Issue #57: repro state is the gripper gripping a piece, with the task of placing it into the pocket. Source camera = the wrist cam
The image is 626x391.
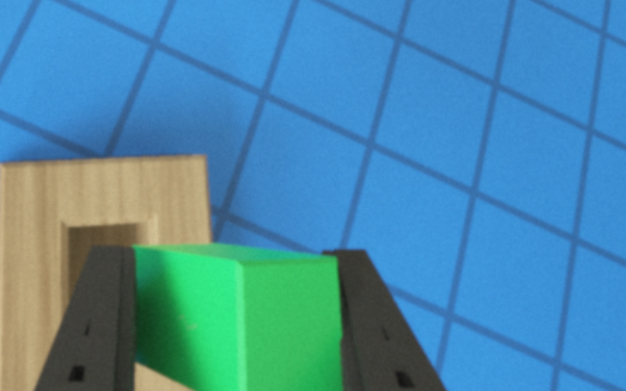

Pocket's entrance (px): (110, 269)
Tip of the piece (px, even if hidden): (174, 297)
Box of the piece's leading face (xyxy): [132, 247, 214, 354]
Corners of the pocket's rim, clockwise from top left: (68, 227), (149, 222), (153, 311), (69, 319)
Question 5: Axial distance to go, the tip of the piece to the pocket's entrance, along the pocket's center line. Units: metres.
Hard to tell from nearly end-on: about 0.0400 to 0.0570 m. A look from the side would help.
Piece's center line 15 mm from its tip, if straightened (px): (203, 315)
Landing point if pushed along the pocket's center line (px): (122, 266)
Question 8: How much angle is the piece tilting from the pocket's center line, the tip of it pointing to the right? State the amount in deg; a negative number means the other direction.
-15
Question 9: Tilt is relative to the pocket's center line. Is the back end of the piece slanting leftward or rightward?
It slants rightward.
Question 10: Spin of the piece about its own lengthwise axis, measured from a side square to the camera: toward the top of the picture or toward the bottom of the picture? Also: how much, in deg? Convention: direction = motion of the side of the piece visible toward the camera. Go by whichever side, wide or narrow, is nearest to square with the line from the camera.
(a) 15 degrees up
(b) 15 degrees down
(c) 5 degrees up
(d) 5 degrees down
b
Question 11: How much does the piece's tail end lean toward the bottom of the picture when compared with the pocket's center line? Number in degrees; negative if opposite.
0
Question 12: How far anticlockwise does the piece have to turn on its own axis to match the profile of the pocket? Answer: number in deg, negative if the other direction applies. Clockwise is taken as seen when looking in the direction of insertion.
4
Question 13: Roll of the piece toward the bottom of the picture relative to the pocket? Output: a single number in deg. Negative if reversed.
-4
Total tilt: 15 degrees
